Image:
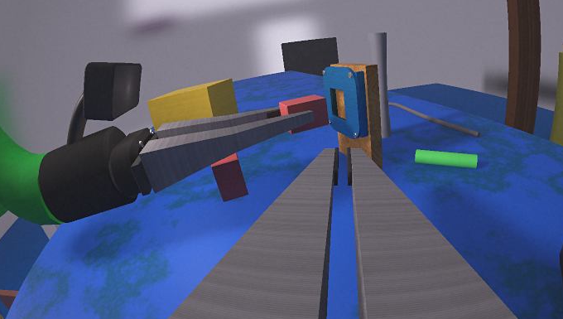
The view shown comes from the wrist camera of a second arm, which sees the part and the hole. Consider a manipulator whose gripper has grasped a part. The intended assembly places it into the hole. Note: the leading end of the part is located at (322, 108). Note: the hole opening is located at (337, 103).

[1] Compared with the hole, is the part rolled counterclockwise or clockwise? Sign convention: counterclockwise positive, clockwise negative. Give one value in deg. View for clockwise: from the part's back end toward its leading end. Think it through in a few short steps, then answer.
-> Across its leading end, its midline runs from (320, 96) to (323, 120)
Matched to the hole, that would run from (320, 96) to (323, 120)
So it's rolled about 0°
Answer: 0
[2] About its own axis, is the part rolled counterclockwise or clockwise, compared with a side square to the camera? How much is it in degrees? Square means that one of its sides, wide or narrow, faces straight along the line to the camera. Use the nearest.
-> 15° clockwise
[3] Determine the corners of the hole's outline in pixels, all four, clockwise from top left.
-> (328, 88), (342, 91), (345, 121), (332, 115)
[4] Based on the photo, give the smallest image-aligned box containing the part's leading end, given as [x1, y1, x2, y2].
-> [315, 95, 329, 123]
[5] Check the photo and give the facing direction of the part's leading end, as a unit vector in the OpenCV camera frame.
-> [0.87, -0.26, 0.42]
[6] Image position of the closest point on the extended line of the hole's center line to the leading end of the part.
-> (321, 107)
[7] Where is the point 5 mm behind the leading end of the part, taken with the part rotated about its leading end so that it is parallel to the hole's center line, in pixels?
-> (316, 110)
